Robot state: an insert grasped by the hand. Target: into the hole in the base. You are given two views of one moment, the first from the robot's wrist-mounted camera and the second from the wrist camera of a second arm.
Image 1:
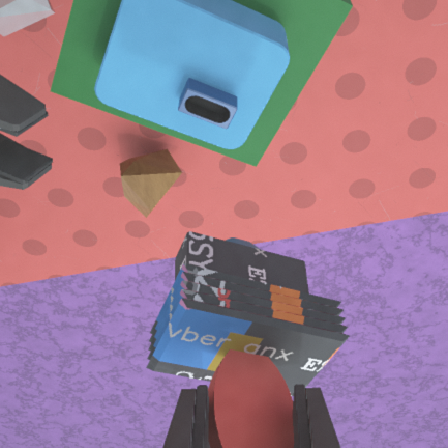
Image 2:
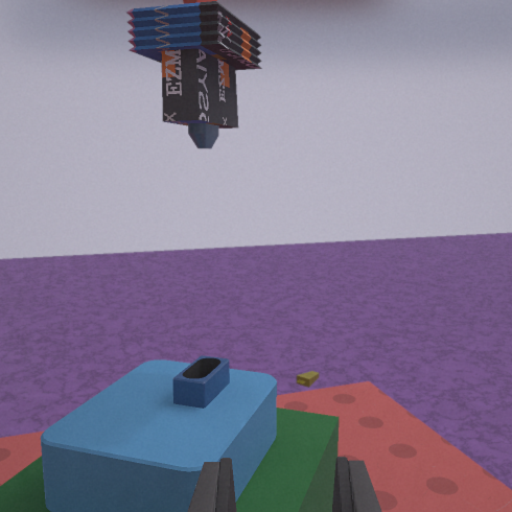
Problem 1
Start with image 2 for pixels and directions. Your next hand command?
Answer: Swing the insert's back end 2.2 degrees towards the camera, pivoting on its leading end. Twist it 2.4 degrees clockwise, as seen from its back end. Move the insert 2 mm left and 11 mm towards the camera. Then guide it straight in.
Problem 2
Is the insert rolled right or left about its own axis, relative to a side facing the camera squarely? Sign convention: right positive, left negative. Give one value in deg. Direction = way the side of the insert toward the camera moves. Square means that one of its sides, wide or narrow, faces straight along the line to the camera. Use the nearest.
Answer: -21.9
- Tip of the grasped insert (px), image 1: [239, 242]
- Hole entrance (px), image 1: [207, 109]
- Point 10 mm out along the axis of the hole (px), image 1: [206, 125]
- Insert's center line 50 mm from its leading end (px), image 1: [251, 425]
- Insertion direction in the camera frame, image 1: [-0.02, -0.66, 0.75]
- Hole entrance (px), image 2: [202, 367]
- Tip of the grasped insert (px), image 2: [204, 148]
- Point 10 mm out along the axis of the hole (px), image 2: [201, 335]
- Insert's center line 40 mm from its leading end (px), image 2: [199, 1]
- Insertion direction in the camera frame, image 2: [-0.01, 0.98, 0.20]
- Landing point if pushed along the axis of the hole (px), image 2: [207, 354]
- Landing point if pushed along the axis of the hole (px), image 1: [239, 113]
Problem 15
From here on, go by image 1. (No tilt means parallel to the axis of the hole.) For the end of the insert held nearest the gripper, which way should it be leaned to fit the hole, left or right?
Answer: left
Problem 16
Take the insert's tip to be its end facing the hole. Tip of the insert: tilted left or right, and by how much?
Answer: Left by 2.1°
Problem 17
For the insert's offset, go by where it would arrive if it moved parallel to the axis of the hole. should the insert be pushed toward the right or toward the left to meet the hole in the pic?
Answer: toward the left
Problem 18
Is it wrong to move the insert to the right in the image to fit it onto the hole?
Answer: Yes
